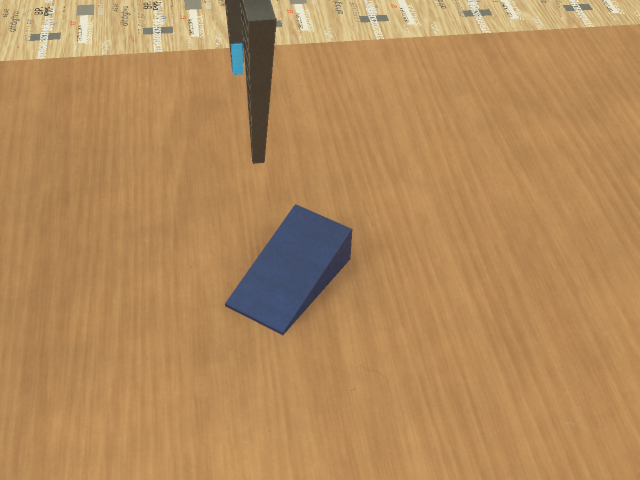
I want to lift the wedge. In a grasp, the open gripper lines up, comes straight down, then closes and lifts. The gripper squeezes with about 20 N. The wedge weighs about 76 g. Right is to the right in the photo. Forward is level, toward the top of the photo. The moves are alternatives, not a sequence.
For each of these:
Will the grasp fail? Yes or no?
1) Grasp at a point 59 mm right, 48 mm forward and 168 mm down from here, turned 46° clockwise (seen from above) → Yes
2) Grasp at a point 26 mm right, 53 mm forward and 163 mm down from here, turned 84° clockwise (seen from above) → Yes
